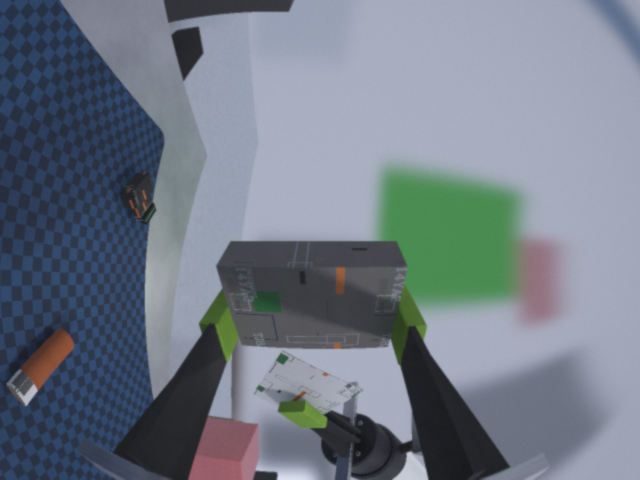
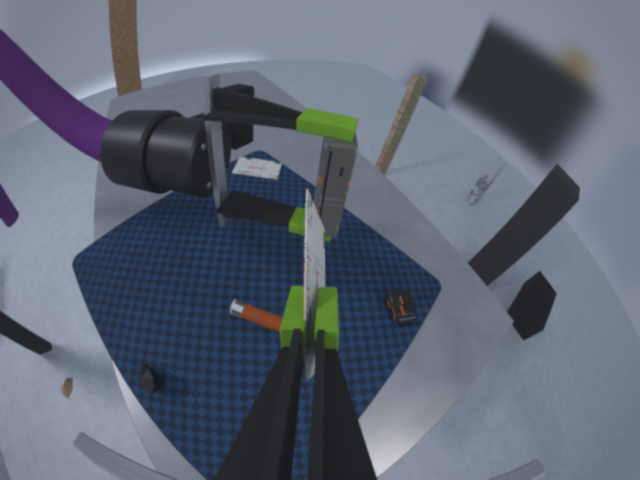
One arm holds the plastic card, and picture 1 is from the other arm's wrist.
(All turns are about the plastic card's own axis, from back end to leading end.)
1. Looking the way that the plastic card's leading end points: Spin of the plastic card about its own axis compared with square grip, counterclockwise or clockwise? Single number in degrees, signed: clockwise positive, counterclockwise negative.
-8
